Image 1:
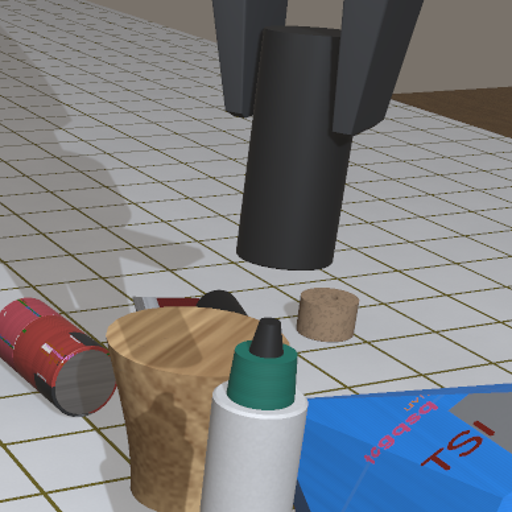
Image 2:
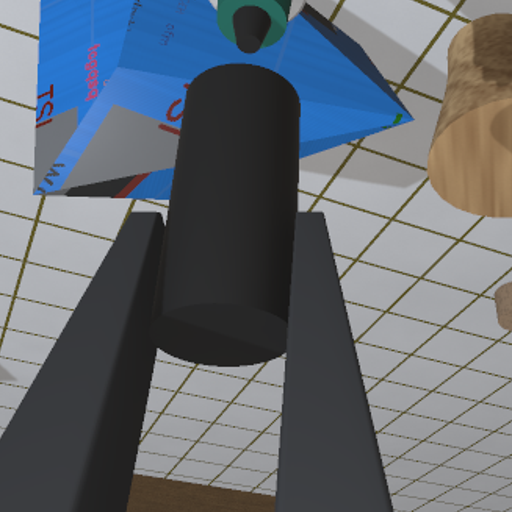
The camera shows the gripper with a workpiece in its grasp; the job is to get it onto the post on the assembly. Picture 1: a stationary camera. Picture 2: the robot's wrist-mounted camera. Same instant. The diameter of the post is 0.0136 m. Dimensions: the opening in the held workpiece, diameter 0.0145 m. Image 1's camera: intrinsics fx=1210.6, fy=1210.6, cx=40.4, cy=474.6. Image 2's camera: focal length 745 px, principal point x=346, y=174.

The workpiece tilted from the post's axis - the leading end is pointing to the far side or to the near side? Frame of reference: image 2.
near side
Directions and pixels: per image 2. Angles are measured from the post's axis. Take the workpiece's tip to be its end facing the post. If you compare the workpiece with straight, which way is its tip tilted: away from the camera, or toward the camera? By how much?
Toward the camera, 3.1 degrees
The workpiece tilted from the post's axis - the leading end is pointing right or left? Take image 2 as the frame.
left
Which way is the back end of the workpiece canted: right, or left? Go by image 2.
It's canted right.
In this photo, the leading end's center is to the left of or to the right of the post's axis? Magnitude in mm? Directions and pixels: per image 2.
0 mm
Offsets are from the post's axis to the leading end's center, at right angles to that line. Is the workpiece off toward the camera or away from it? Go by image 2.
away
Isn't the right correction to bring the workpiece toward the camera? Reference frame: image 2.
Yes
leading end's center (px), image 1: x=283, y=257
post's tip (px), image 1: x=270, y=321
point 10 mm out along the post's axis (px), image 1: x=276, y=271
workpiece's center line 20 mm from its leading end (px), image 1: x=299, y=150
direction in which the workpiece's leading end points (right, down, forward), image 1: [-0.05, 0.90, 0.43]
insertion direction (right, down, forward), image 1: [-0.03, 0.88, 0.48]
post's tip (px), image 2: x=248, y=44
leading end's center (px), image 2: x=243, y=103
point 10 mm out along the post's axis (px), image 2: x=243, y=84
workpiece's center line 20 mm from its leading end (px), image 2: x=234, y=205
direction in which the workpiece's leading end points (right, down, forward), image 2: [-0.02, -0.79, 0.61]
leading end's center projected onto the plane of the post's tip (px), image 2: x=250, y=54
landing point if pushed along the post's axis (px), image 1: x=275, y=318
